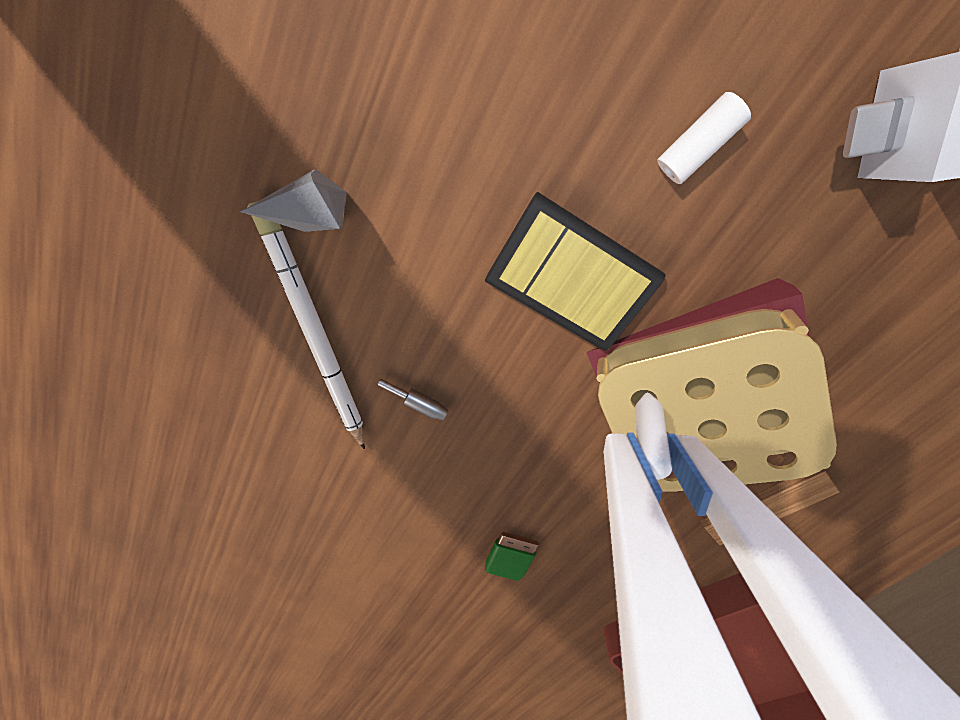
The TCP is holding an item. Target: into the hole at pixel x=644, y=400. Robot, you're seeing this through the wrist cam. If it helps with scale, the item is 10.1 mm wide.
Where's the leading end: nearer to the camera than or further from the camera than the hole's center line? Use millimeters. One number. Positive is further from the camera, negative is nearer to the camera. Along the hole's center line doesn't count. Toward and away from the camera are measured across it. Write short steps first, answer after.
Leading end at (647, 395), hole at (644, 400)
Gap along the axis ≈ 27.8 mm
Pushed straight in, it lands at (643, 359)
Its miss has a component of 40.2 px nearer to the camera
Scale that way ≈ 1.76 px/mm
Offset = 40.2 / 1.76 = 22.8 mm
Final answer: -22.8
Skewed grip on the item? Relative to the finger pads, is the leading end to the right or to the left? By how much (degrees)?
Right, 14°
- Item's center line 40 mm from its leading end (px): (654, 467)
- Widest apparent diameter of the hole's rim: 27 px
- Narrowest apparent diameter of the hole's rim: 20 px
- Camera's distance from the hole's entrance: 21.5 cm
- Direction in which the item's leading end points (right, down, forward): [0.28, -0.52, 0.81]
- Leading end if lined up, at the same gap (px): (647, 438)
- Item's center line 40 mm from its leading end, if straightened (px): (654, 467)
